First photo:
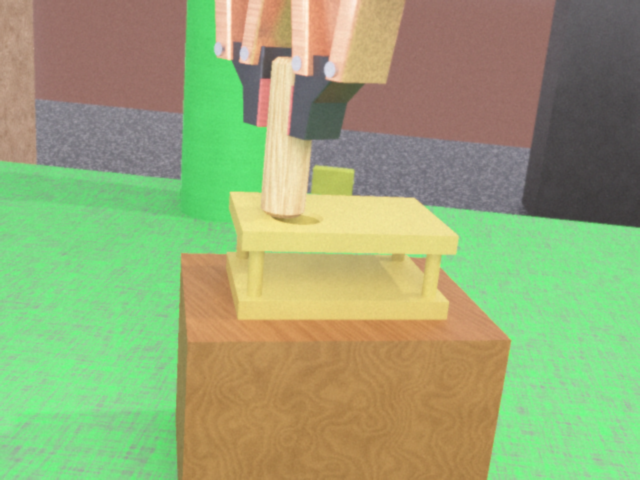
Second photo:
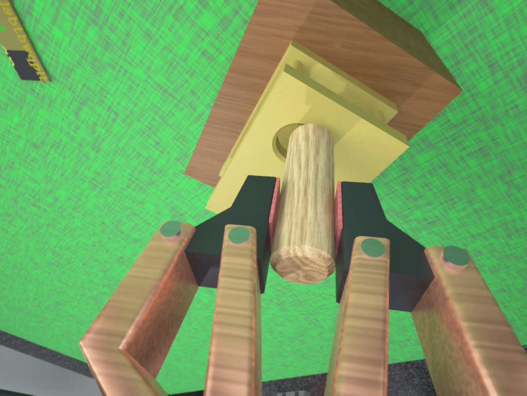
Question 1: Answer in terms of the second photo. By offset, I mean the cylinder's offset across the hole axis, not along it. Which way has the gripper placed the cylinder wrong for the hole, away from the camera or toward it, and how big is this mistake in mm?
Toward the camera, 3 mm.
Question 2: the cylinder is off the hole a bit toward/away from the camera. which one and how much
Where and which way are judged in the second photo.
toward, 3 mm
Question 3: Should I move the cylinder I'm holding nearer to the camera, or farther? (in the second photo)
I should move it farther.
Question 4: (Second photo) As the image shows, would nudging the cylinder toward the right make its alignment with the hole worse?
Yes
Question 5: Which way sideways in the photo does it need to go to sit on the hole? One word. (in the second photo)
left
